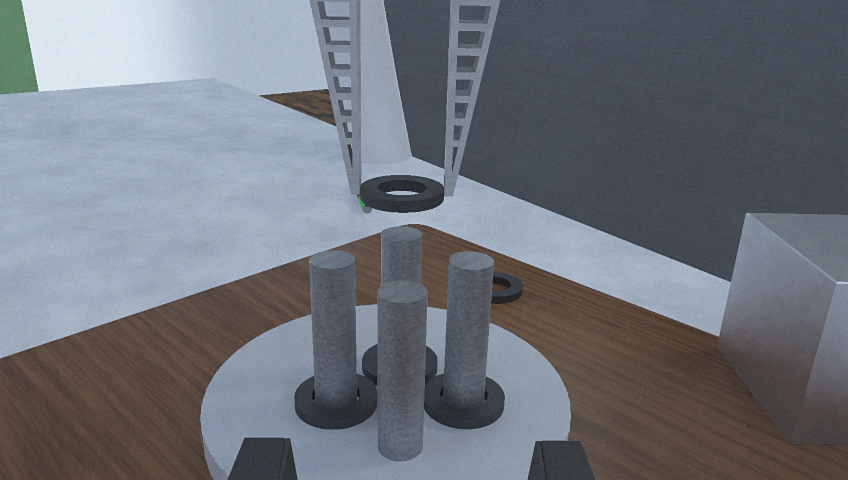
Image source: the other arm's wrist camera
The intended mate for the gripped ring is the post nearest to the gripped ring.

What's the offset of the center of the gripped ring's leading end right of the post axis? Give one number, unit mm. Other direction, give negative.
0.0
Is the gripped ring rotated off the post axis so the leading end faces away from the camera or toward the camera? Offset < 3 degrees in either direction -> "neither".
neither
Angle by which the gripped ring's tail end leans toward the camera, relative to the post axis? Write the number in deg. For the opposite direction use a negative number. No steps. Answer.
0.0
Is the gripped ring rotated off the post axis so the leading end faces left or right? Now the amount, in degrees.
0.0 degrees
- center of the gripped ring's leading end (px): x=402, y=198
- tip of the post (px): x=401, y=233
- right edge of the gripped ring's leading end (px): x=443, y=199
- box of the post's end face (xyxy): [381, 226, 422, 241]
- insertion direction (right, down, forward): [-0.03, 0.92, 0.38]
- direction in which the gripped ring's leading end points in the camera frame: [-0.03, 0.92, 0.38]
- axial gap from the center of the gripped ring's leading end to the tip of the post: 14.4 mm
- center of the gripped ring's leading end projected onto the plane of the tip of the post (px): x=401, y=233
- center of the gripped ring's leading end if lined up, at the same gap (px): x=402, y=198
